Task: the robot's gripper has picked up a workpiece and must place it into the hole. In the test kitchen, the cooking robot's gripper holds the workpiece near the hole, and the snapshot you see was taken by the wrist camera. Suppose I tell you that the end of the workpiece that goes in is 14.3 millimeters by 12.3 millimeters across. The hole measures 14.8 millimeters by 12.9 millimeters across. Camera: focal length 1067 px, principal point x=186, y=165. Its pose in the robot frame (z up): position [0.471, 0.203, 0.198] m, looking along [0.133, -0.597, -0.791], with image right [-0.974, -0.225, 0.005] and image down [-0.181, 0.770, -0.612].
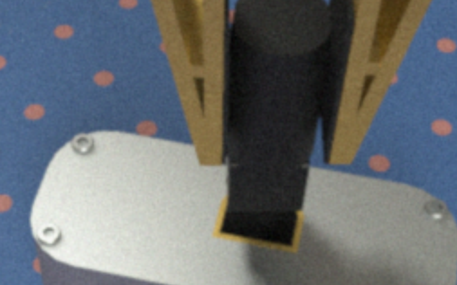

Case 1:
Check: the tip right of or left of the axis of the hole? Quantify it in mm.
0 mm
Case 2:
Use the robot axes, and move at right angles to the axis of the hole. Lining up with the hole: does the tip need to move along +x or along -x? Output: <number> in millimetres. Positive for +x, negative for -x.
0
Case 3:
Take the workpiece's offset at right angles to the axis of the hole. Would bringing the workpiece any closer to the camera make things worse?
Yes
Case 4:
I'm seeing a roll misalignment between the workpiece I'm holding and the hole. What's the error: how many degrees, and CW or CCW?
13.1° CCW
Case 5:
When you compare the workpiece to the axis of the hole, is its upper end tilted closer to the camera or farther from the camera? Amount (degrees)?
Closer, 1.7 degrees
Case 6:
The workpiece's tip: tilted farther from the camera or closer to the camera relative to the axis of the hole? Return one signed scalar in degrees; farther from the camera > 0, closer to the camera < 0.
+1.7
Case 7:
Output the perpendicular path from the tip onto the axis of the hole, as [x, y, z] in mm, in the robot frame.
[-0.1, -1.5, 0.0]
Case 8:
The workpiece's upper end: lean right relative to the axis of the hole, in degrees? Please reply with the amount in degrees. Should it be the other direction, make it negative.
+0.3
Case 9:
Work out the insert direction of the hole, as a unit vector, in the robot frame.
[0.00, 0.00, -1.00]
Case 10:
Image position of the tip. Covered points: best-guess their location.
x=263, y=185
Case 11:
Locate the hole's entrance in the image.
x=261, y=214
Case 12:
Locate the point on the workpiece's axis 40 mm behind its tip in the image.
x=279, y=45
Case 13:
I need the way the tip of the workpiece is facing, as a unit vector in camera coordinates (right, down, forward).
[-0.01, 0.59, 0.81]
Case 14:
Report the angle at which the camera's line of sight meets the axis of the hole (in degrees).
35.3 degrees
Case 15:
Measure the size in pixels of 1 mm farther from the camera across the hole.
4.0
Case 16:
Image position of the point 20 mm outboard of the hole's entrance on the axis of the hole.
x=267, y=153
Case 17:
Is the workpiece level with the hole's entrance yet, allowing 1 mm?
No
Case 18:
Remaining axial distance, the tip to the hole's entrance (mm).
12 mm
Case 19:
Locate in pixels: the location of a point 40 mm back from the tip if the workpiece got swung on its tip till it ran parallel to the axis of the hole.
x=278, y=39
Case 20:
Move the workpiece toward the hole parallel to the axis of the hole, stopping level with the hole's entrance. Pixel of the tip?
x=259, y=220
